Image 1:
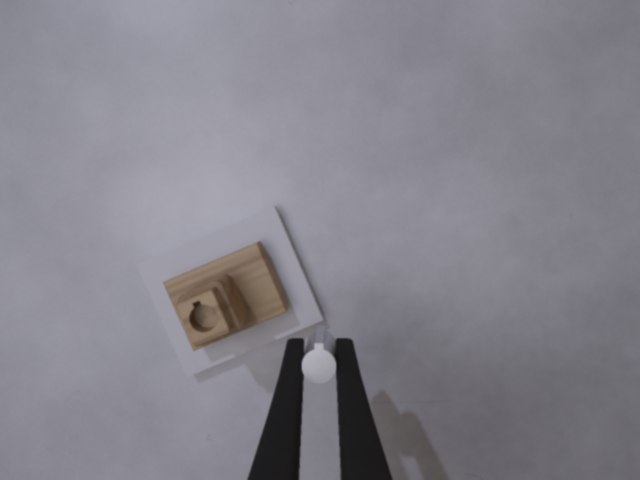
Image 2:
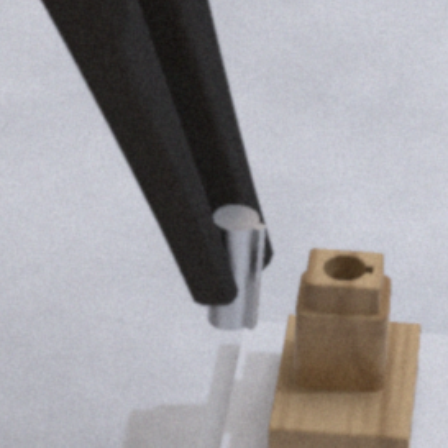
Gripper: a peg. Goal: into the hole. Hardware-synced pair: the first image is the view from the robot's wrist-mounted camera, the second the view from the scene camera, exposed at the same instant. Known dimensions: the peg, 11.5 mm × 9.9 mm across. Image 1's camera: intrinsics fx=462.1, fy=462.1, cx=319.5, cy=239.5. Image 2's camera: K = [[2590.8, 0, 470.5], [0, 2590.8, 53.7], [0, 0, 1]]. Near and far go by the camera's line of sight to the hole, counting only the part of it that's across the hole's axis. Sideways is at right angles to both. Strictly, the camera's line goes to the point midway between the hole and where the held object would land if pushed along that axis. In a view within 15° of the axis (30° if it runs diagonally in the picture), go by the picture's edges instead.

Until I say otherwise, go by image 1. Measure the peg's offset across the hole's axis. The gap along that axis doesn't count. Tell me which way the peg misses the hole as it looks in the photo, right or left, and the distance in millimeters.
Right, 42.0 millimeters
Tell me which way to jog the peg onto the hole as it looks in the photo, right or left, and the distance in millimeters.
Left, 42.0 millimeters
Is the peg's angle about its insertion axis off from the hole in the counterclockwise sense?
No.
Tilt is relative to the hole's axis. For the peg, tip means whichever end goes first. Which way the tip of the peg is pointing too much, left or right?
It points too much to the right.
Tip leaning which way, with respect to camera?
Away from the camera.
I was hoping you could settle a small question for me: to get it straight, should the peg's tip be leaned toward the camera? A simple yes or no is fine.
Yes
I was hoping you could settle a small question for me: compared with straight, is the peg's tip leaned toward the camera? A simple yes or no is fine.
No
